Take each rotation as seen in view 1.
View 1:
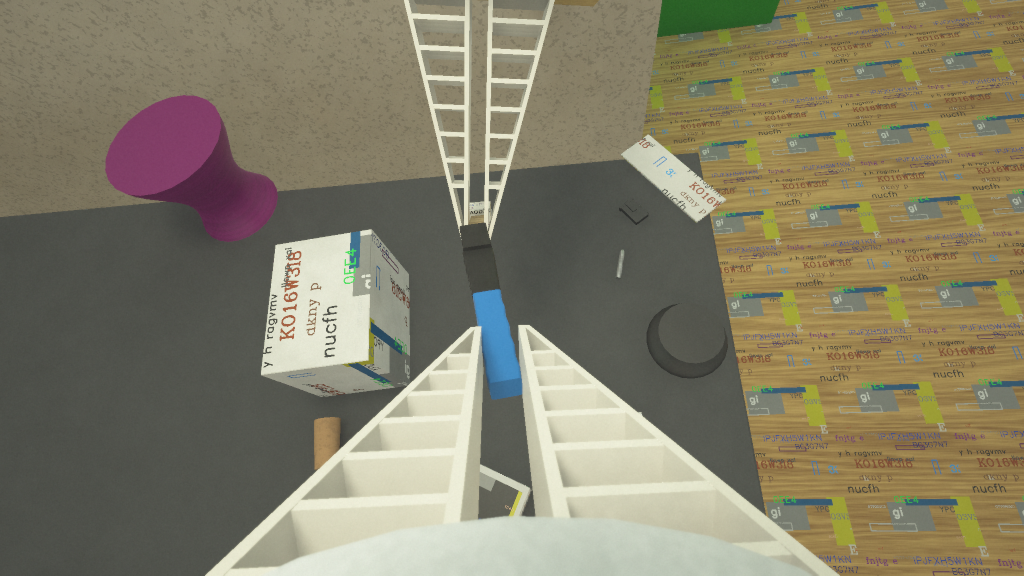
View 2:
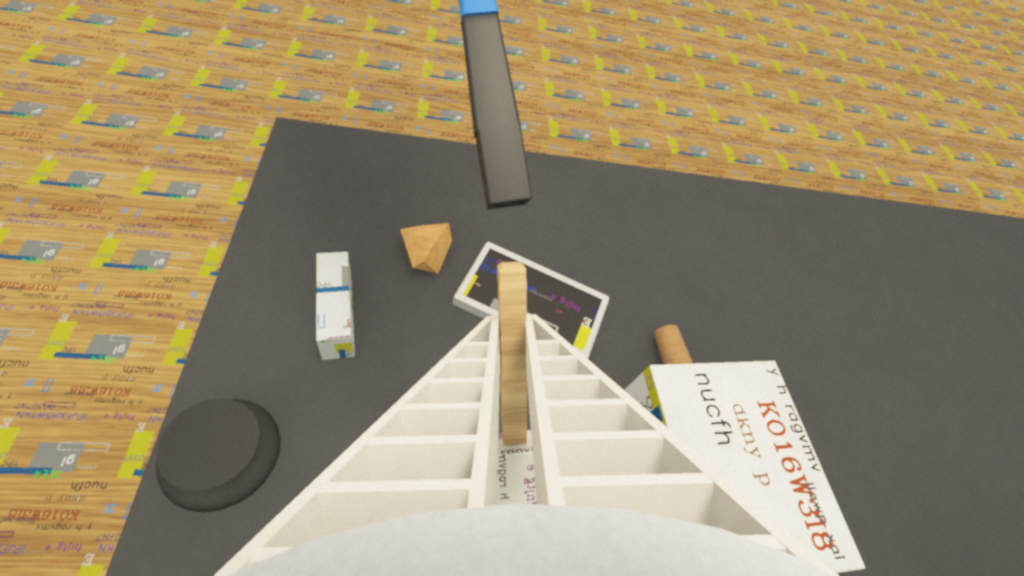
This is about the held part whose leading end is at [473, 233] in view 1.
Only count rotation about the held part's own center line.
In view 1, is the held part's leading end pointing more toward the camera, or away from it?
away
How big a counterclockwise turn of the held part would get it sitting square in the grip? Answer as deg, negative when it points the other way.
-3.8
